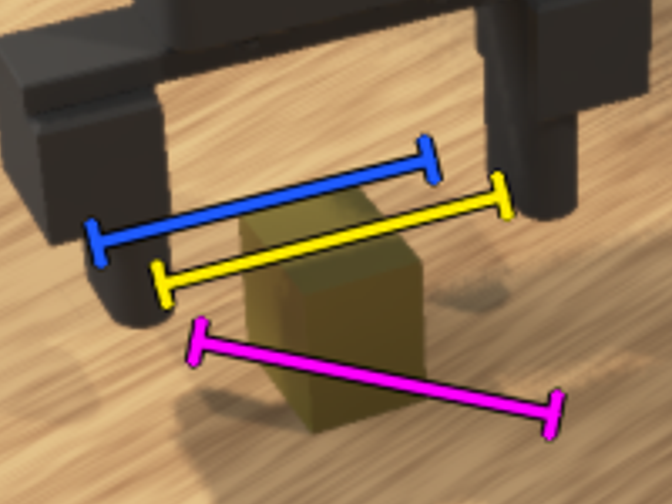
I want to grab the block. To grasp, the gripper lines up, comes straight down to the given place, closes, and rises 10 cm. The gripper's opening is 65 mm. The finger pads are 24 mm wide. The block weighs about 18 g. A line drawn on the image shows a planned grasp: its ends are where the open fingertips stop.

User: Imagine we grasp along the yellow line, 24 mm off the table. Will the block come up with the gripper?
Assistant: Yes.
